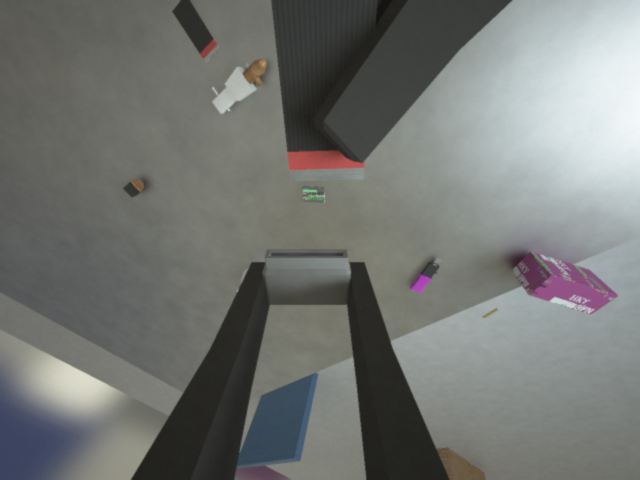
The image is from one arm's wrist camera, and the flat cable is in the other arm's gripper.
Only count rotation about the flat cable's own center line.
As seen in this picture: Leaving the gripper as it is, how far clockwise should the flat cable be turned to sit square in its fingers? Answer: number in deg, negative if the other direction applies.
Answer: -24
